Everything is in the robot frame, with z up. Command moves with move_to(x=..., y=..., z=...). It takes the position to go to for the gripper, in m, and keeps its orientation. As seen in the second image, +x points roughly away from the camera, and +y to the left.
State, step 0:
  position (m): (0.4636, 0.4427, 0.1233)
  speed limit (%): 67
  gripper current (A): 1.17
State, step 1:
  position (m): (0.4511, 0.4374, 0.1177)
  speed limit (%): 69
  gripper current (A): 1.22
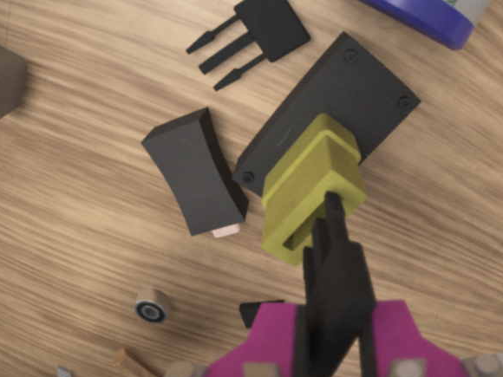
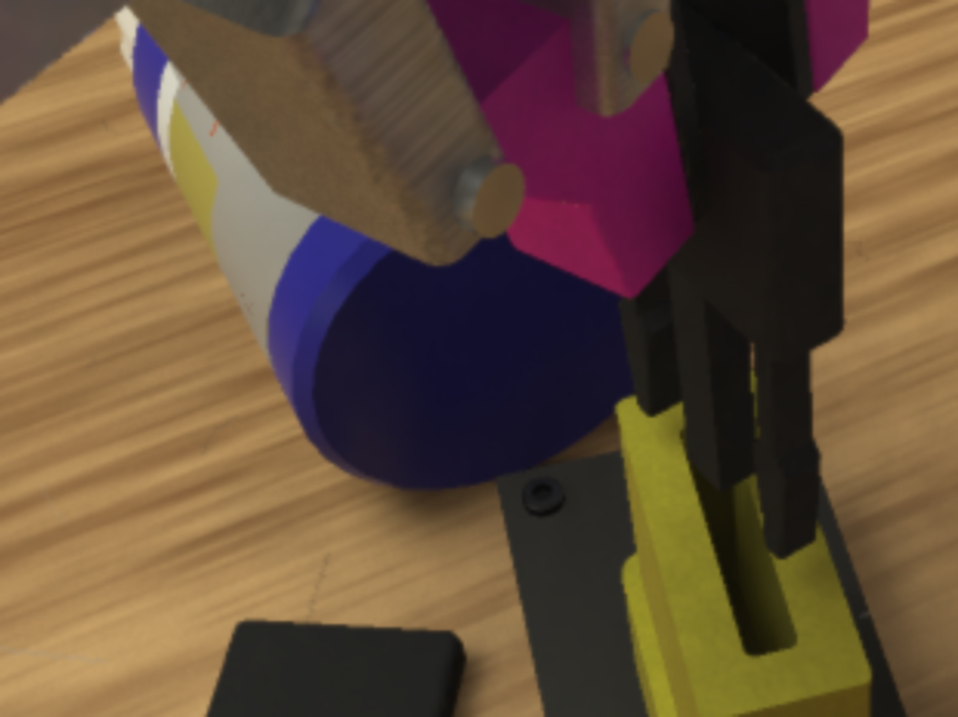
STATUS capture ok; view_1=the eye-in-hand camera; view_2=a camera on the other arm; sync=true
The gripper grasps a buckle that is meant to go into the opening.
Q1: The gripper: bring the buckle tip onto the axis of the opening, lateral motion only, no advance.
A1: move_to(x=0.4474, y=0.4366, z=0.1177)

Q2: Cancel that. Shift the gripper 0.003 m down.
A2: move_to(x=0.4511, y=0.4374, z=0.1147)
